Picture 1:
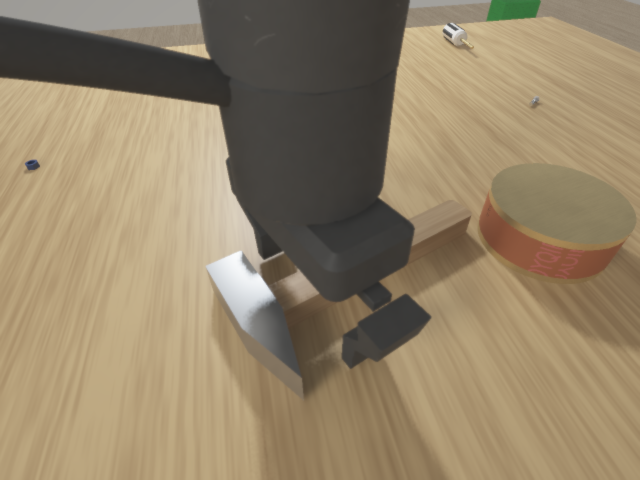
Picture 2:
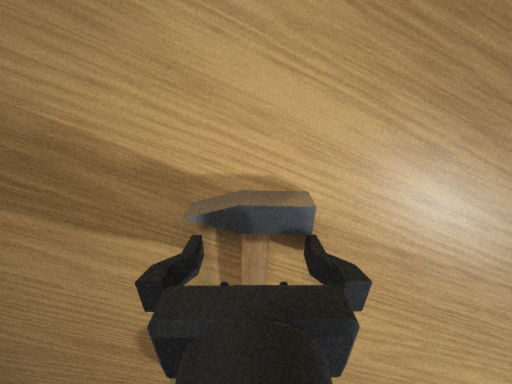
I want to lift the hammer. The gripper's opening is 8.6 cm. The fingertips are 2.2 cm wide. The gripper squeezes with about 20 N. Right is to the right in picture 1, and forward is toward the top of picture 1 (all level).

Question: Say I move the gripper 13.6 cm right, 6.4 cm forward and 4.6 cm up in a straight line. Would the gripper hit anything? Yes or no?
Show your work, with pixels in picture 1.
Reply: Path of the gripper's tip: (313, 295) to (526, 169)
Height above the table: 0.5 cm to 5.1 cm
Nothing is in the way.
Answer: No
